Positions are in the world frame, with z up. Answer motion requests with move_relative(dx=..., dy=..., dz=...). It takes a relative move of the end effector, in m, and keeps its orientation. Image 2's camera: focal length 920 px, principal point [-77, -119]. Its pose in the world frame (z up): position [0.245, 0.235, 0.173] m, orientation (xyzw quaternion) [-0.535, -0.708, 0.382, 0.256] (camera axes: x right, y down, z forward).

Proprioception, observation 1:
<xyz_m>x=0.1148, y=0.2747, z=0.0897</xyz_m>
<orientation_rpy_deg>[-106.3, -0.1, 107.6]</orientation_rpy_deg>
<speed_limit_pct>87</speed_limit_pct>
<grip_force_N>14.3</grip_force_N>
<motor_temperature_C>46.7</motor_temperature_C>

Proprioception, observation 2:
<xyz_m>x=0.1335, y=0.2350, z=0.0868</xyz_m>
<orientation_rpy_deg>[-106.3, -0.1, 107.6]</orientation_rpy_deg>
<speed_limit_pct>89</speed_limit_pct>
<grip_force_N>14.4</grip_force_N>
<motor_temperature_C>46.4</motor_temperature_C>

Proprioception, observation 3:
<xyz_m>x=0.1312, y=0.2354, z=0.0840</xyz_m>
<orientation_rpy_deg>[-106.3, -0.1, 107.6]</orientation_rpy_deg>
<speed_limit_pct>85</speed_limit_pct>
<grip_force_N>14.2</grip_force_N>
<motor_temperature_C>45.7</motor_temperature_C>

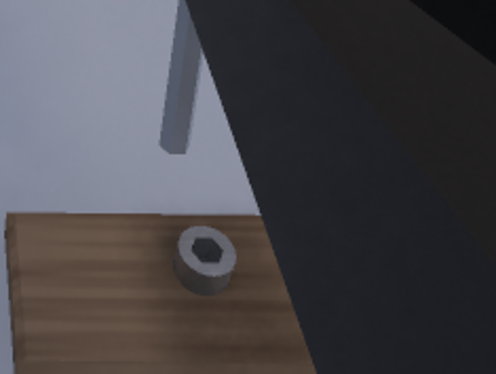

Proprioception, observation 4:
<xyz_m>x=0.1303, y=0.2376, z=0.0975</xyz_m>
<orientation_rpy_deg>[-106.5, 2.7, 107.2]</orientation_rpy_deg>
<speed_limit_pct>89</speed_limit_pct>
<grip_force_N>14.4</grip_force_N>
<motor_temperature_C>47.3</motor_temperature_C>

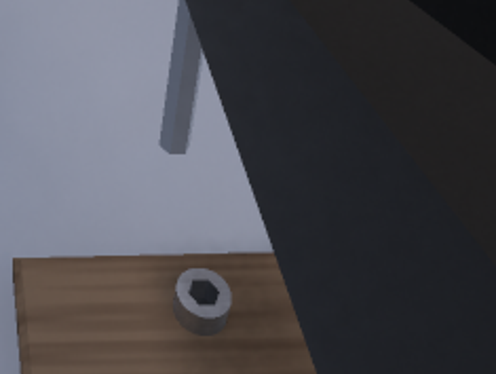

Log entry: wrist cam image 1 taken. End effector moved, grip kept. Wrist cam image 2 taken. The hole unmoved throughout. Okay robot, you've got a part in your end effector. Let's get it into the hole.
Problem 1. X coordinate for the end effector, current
0.1303
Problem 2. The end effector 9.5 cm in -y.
move_relative(dx=0.0000, dy=-0.0950, dz=0.0000)
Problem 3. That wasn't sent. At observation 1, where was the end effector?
x=0.1148, y=0.2747, z=0.0897
